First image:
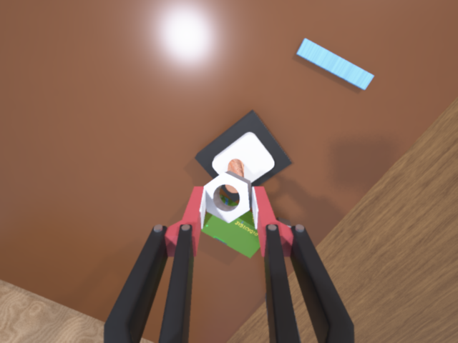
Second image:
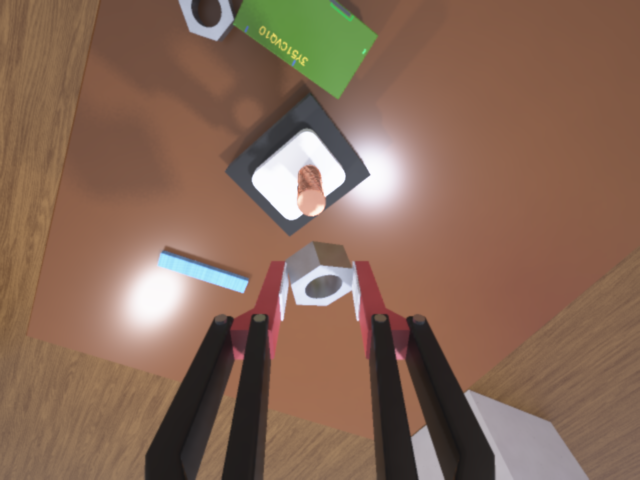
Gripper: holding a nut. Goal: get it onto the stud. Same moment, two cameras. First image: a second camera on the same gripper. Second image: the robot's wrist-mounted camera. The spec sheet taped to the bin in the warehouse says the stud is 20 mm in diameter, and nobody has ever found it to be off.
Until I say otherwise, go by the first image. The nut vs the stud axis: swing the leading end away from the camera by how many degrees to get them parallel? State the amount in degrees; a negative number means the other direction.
-16
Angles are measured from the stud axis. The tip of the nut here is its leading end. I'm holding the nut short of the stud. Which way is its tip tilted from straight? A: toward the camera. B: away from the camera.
B
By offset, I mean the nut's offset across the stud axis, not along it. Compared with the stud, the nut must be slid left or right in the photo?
Right
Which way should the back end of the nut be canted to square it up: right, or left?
It should be canted right.
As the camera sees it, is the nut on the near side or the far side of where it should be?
the near side
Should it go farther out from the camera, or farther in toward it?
Farther out from the camera, 15.1 mm.
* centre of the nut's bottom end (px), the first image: (231, 193)
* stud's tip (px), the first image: (234, 184)
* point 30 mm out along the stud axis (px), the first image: (233, 199)
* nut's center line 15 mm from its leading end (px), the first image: (226, 197)
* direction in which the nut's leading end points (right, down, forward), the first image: [0.25, -0.09, 0.97]
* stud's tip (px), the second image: (311, 203)
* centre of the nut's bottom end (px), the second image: (316, 262)
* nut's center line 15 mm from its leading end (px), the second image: (322, 284)
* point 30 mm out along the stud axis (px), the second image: (312, 223)
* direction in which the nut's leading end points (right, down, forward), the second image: [-0.25, -0.70, 0.67]
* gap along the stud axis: 48.5 mm
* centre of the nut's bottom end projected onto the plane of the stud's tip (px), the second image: (313, 223)
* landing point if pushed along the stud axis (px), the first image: (233, 170)
